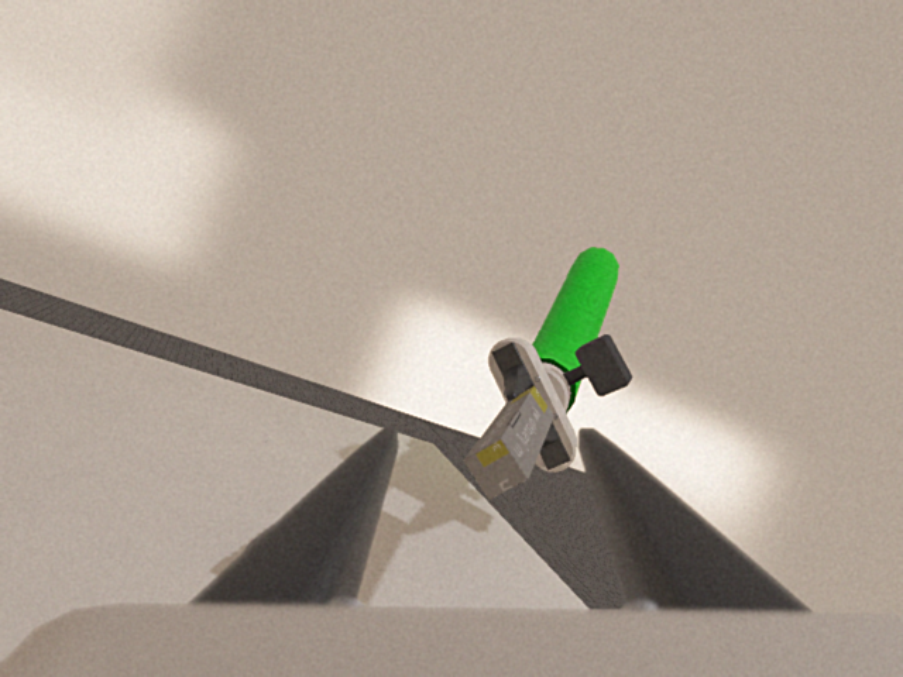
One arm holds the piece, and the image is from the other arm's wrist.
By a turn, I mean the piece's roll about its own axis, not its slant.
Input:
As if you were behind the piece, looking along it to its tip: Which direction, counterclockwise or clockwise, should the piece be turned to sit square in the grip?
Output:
counterclockwise

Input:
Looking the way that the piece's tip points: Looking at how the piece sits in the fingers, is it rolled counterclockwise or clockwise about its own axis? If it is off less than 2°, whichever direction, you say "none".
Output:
clockwise
